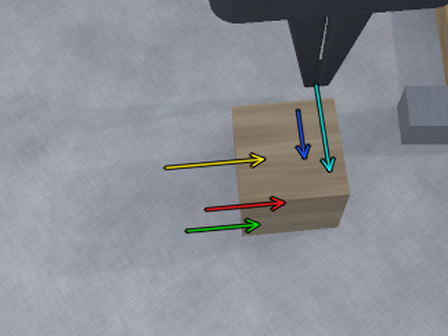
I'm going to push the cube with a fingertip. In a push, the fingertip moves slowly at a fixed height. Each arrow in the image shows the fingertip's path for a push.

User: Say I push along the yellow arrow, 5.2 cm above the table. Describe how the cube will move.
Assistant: It slides along with almost no turn.
